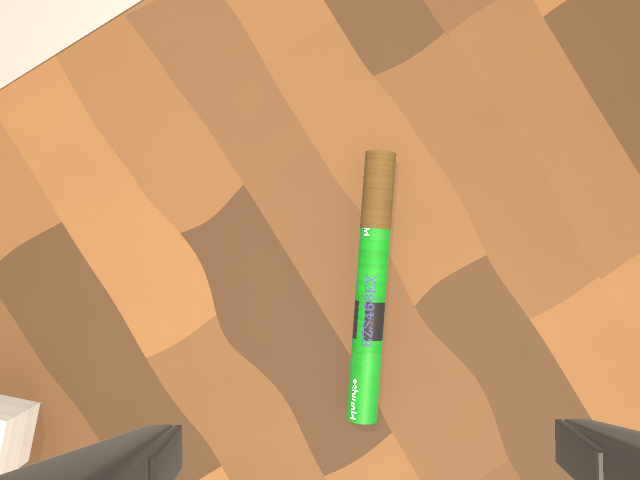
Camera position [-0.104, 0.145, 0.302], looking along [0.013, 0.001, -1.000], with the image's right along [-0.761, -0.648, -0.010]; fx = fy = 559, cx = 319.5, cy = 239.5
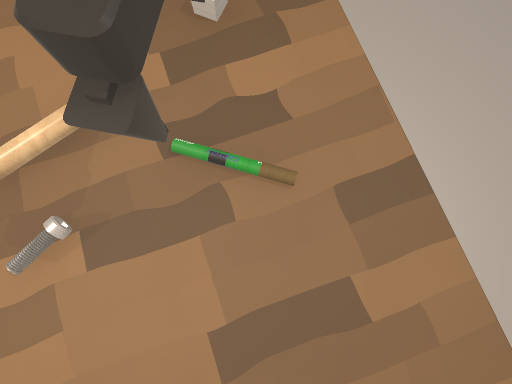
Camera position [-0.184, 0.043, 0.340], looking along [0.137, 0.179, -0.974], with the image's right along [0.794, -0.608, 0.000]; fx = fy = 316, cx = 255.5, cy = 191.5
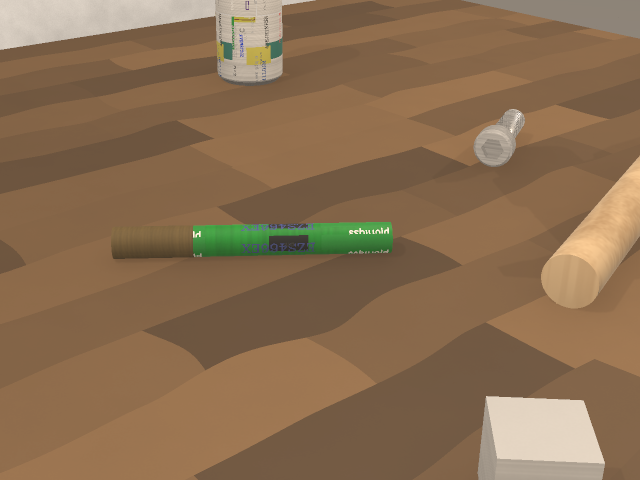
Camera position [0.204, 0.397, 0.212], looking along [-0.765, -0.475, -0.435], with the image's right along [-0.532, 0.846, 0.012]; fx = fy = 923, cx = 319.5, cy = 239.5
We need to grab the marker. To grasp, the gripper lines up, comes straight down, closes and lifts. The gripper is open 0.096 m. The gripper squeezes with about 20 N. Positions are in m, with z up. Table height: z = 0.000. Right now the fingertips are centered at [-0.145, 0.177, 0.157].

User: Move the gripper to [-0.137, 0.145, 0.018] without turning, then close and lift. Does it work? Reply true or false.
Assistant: false
